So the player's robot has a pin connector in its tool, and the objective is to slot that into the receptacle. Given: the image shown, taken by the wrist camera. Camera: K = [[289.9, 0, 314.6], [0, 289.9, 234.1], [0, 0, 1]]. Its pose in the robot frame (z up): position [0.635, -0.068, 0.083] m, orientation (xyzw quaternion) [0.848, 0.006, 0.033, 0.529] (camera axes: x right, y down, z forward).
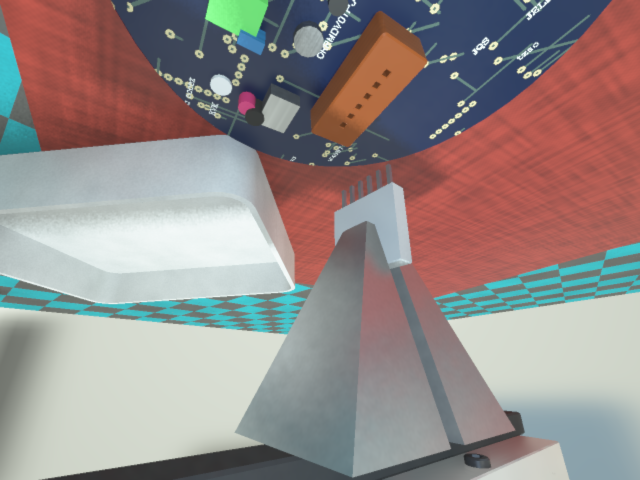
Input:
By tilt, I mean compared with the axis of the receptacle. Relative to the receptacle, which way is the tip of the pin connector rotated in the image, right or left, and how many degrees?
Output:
Right, 4 degrees
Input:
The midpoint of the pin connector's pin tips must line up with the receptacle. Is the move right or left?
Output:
Right
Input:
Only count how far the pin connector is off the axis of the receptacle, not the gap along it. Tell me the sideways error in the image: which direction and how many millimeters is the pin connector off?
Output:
Left, 2.9 mm
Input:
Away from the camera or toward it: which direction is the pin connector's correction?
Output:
Toward the camera.
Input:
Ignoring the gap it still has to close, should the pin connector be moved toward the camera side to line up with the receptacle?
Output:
Yes
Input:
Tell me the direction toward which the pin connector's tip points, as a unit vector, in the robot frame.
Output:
[0.06, 0.05, -1.00]
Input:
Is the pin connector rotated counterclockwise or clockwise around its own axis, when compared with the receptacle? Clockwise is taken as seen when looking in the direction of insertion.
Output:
Clockwise
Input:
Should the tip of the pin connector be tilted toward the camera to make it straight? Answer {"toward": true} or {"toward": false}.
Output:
{"toward": false}
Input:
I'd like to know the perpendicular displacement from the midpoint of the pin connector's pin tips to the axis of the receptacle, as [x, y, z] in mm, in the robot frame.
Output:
[-2.8, 18.5, 0.0]
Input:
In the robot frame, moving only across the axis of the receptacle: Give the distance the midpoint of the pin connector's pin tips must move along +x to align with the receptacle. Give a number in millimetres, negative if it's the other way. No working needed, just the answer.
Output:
-2.8
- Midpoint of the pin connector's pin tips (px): (364, 179)
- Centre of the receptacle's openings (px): (362, 102)
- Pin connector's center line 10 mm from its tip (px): (366, 208)
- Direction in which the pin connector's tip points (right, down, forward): [0.01, -0.92, 0.40]
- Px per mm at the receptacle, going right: 4.0
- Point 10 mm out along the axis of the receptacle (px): (368, 130)
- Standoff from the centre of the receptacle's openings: 10.4 mm
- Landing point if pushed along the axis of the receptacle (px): (360, 152)
